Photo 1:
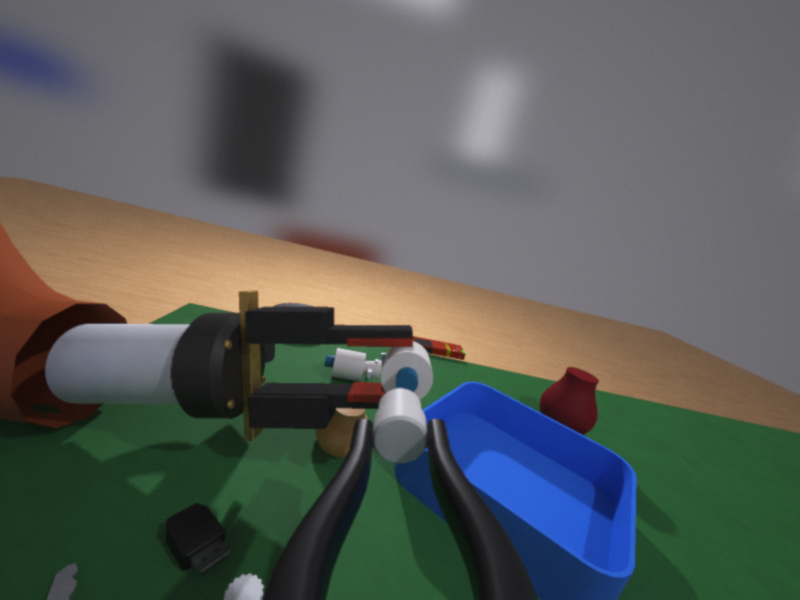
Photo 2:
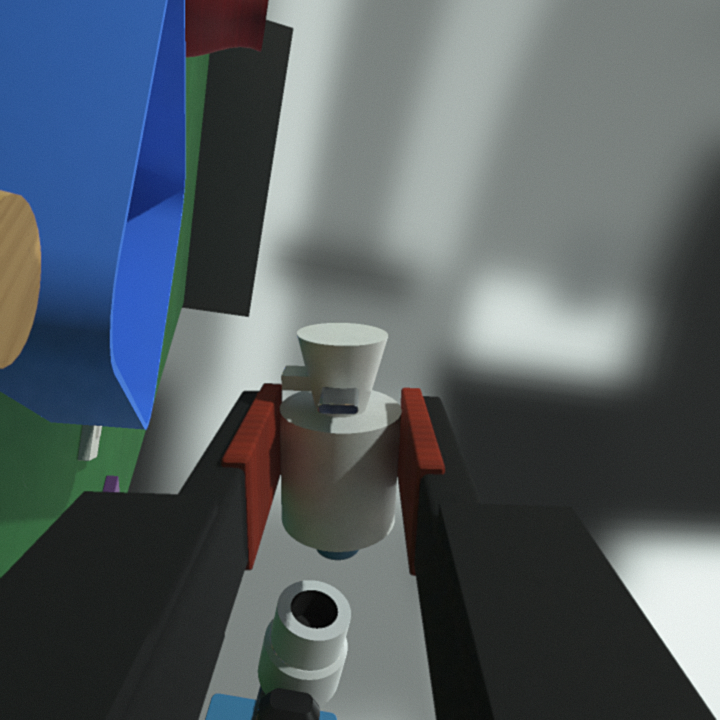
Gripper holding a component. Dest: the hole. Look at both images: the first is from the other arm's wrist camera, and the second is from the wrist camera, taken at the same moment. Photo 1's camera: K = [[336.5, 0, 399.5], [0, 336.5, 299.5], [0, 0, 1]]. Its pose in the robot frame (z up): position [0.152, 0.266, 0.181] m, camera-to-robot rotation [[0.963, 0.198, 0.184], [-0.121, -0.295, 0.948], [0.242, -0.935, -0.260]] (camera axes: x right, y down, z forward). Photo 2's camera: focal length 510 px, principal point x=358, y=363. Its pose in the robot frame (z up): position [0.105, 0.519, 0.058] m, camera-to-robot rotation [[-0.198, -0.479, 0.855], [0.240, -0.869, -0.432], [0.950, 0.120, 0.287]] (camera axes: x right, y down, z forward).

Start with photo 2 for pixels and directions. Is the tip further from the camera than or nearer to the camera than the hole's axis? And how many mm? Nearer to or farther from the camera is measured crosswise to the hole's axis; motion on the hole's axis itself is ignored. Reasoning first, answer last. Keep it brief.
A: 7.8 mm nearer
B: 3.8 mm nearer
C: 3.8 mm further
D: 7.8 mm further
Photo 2: tip at x=337, y=545, hole at x=314, y=608
Photo 1: tip at x=406, y=383, hole at x=399, y=407
Let g be the gap along the axis, d the offset away from photo 2's camera, and s the offset to the right in photo 2
s ≈ 1.9 mm
In photo 2 it looks 15.5 mm out along the axis: 0.71 g + 0.7 d - 0.01 s = 15.5
In photo 1 it looks 3.6 mm across the axis (right is positive): 0.99 d - 0.11 s = 3.6
Solving: g = 18.1 mm, d = 3.8 mm
Answer: C

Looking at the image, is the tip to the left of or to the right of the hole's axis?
Right

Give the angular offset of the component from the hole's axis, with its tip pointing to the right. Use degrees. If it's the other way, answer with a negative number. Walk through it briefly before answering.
Tip at x=337, y=545
50 mm back along its center line: x=342, y=361
If it were straight, that would be at x=382, y=368
The difference has a component of 41.3 px to the left
At about 4.37 px/mm, that's 41.3 / 4.37 = 9.5 mm
Its back end leans asin(9.5 / 50) = 11° that way, so its tip points to the right
Answer: +11
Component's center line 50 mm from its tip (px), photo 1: x=407, y=358
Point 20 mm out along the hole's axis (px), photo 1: x=399, y=385
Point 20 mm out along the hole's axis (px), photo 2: x=329, y=547
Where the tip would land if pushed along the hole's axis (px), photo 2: x=324, y=599
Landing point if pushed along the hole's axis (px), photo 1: x=407, y=402

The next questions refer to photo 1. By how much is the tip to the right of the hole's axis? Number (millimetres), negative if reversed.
+3.6

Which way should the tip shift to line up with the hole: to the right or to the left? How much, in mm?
Left, 3.6 mm
